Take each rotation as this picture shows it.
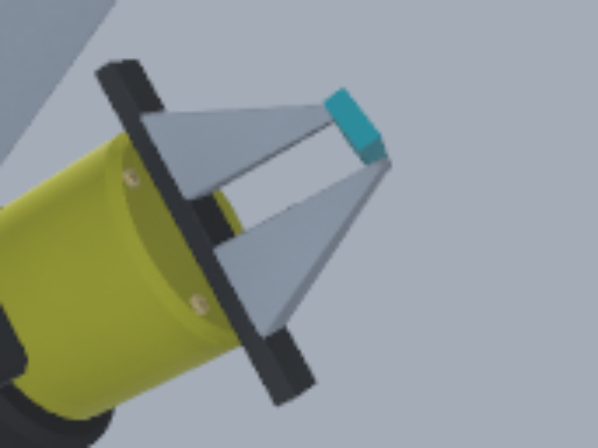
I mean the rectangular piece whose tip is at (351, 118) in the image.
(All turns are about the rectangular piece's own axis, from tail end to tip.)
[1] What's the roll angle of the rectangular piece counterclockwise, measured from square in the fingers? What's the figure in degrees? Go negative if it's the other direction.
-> 7
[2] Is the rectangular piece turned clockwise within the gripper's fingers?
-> no
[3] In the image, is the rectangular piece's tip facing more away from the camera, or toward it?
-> toward
